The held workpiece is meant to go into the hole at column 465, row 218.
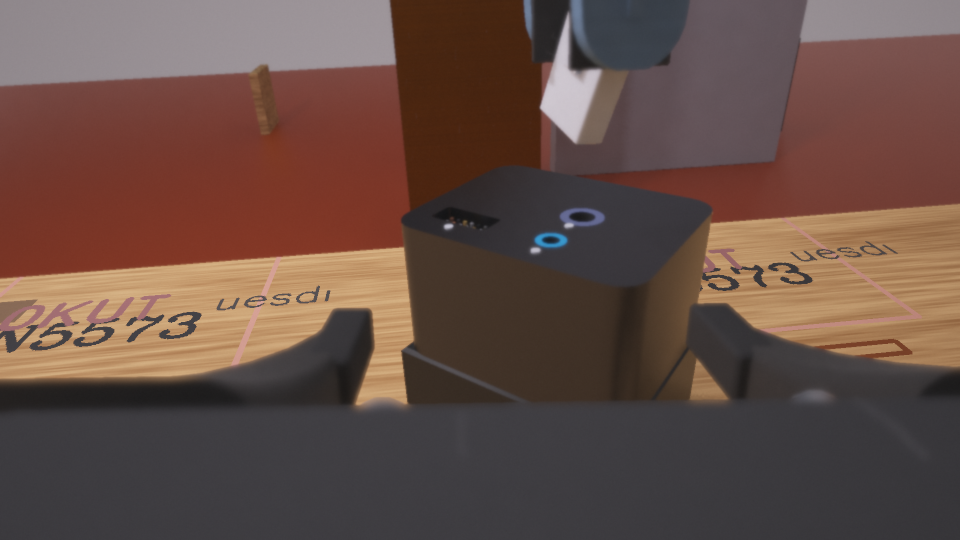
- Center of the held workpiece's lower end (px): x=569, y=125
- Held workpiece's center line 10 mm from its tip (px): x=585, y=79
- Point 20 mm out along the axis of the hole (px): x=461, y=135
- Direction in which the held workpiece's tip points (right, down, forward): [-0.21, 0.75, 0.63]
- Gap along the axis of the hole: 23.6 mm
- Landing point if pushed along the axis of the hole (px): x=565, y=230
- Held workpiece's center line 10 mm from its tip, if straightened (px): x=571, y=75
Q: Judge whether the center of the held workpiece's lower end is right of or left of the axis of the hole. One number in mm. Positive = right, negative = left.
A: 23.0
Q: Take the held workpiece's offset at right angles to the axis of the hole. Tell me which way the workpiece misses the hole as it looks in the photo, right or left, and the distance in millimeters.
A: Right, 23.0 millimeters
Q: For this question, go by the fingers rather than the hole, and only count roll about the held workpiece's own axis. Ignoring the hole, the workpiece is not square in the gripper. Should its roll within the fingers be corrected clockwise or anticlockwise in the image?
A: Clockwise
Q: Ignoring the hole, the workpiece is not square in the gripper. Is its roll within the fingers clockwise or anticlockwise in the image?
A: Anticlockwise
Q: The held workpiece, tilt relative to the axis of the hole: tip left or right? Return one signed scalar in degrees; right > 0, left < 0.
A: -14
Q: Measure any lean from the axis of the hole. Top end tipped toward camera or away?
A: toward
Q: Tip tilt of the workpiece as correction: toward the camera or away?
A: As correction, the tip should be tilted 11° toward the camera.
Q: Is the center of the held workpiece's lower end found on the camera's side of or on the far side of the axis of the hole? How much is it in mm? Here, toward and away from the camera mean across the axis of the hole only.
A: Camera's side, 7.9 mm
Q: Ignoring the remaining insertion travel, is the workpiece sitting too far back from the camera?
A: No.
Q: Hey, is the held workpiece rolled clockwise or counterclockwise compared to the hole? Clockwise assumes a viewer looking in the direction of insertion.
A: Clockwise
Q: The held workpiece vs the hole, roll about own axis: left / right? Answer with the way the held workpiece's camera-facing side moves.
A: Left
